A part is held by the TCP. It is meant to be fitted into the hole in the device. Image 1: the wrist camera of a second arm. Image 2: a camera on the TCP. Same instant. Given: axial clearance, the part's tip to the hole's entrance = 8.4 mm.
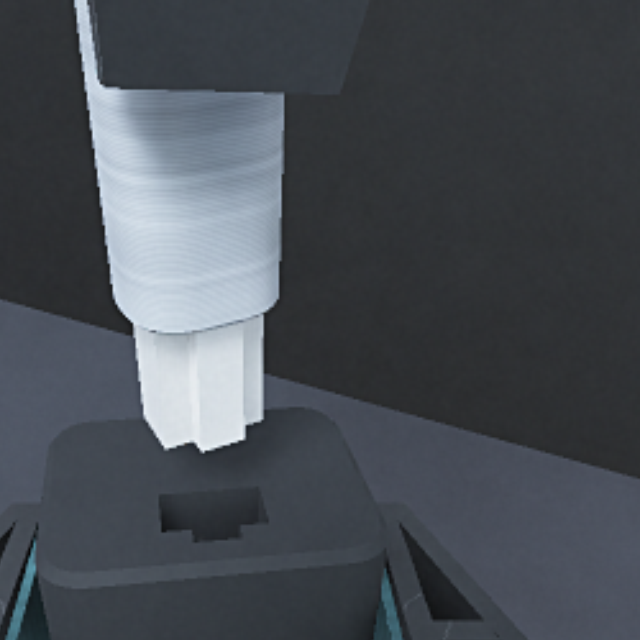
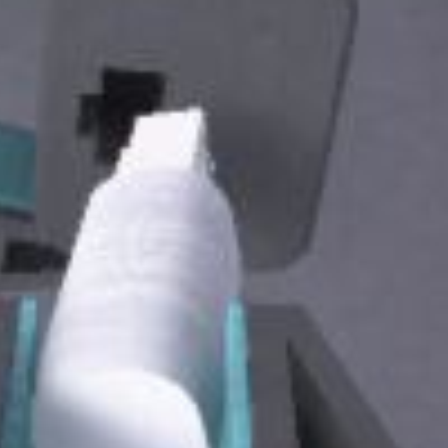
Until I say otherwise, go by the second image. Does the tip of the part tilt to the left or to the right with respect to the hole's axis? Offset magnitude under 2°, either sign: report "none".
Right
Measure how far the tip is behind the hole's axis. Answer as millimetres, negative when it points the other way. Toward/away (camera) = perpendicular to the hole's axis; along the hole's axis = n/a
0.0
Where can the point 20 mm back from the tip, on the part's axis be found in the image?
[158, 268]
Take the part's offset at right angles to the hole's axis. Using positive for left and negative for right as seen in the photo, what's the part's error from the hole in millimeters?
-5.6 mm
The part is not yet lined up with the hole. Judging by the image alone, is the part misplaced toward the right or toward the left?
Toward the right
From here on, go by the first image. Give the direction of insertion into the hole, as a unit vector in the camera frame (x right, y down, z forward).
[0.01, 0.81, 0.59]
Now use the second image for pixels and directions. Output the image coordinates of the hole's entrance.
[129, 119]
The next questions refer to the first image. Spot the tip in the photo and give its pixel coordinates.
[202, 420]
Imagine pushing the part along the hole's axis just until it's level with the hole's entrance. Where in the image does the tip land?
[204, 480]
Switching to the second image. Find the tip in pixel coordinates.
[180, 162]
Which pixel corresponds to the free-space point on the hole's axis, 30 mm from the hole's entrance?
[117, 283]
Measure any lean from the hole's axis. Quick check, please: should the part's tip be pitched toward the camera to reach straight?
Yes
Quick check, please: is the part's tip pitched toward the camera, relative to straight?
No
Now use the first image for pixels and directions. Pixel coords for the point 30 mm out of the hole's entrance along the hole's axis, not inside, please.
[206, 243]
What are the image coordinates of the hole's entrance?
[212, 508]
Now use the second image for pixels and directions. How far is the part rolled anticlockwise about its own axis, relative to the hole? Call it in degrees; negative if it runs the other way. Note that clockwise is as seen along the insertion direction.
+17
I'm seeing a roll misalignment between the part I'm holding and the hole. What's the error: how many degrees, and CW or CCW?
17° CCW
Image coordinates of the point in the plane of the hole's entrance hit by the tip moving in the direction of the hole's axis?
[181, 122]
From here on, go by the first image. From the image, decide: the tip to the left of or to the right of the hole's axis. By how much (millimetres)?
Left, 0.8 mm
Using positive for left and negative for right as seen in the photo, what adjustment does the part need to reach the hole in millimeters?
-0.8 mm
